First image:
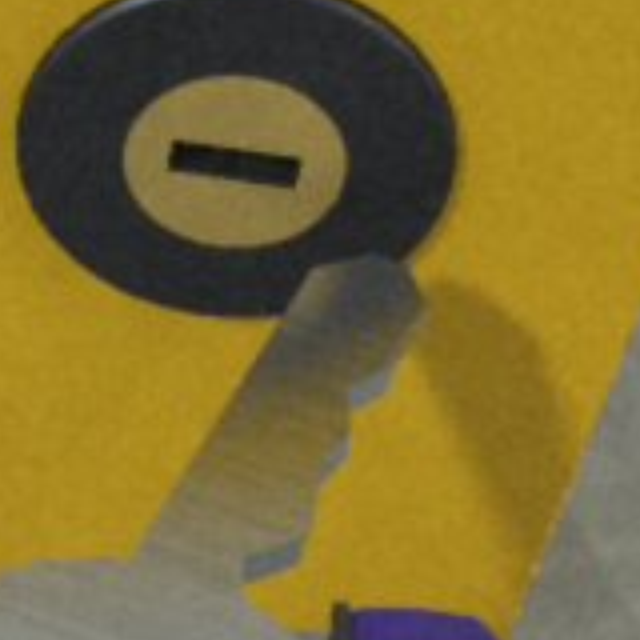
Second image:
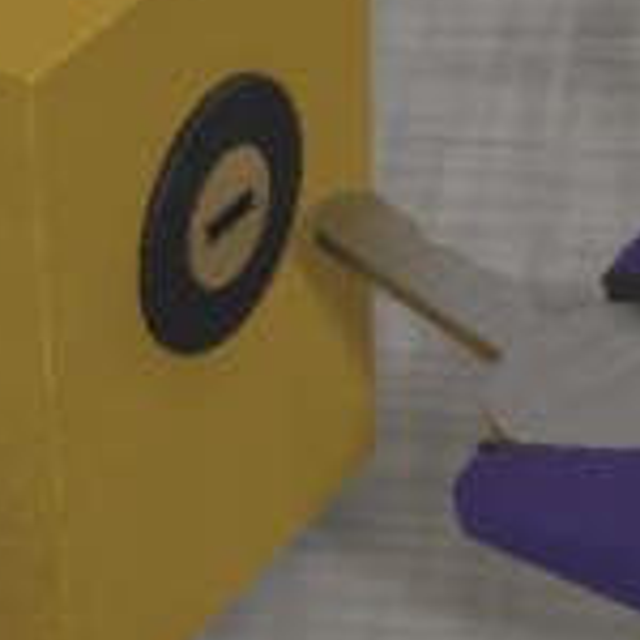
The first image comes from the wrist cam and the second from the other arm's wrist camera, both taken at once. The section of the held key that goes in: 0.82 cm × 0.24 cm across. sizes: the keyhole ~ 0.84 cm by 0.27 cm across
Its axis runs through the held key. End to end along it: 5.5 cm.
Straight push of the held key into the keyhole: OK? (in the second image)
Not yet. Tilt the held key's back end 12.5° toward the top of the picture and 17.6° further from the camera, pivoting on its tip. Roll it 6.1° clockwise, as seen from its back end. Move the held key 4 mm toward the bottom of the picture and 10 mm nearer to the camera. Then push it straight in.
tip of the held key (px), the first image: (388, 274)
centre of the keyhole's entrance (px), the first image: (234, 164)
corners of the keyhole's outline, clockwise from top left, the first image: (172, 138), (303, 157), (295, 189), (166, 170)
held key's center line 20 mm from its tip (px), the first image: (267, 474)
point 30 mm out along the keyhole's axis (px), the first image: (215, 518)
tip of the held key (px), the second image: (329, 206)
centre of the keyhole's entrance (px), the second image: (229, 217)
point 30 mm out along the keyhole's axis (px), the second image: (510, 302)
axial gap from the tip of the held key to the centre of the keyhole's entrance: 5 mm
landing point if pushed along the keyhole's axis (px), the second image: (287, 193)
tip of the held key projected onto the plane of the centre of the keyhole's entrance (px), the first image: (387, 224)
